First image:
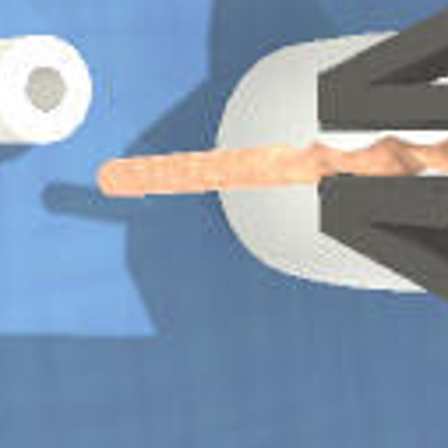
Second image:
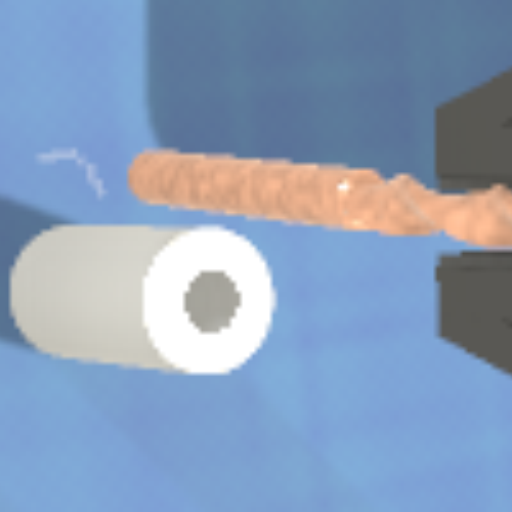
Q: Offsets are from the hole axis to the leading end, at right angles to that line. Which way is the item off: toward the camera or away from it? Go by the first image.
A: Away from the camera, 6.0 mm.

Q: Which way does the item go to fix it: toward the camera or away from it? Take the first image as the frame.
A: Toward the camera, 6.0 mm.

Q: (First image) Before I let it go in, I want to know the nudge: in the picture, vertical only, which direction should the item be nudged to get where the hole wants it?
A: Up

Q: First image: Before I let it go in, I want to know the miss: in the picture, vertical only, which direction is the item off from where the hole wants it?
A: Down

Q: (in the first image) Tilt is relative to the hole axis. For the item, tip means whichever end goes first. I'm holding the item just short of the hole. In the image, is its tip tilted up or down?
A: Down
